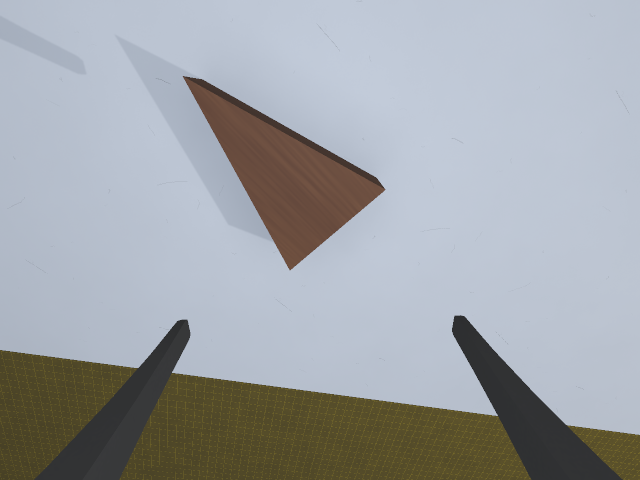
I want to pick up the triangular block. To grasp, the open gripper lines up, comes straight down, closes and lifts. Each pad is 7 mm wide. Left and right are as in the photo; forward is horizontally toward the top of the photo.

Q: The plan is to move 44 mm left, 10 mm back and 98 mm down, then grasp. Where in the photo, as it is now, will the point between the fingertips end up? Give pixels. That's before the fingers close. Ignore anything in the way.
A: [248, 236]

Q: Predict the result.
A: A finger hits the triangular block on the way in.

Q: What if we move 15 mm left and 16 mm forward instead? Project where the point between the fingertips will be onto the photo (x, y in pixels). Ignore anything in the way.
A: [273, 282]
